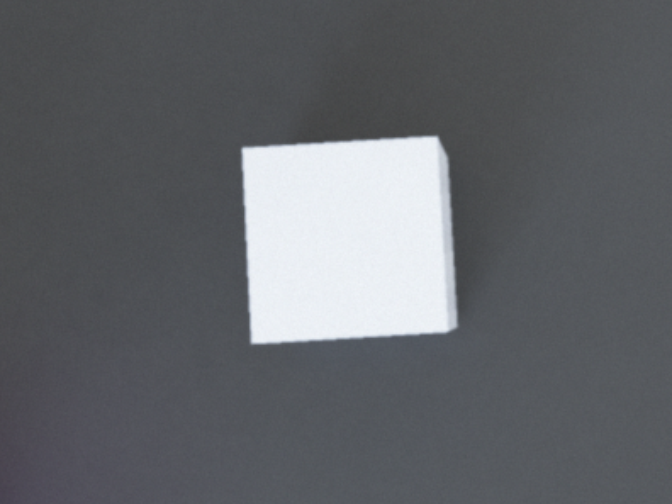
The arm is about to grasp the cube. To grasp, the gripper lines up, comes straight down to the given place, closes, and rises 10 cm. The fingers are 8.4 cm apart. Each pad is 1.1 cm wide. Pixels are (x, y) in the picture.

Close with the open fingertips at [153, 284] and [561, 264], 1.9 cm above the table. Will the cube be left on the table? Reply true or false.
false
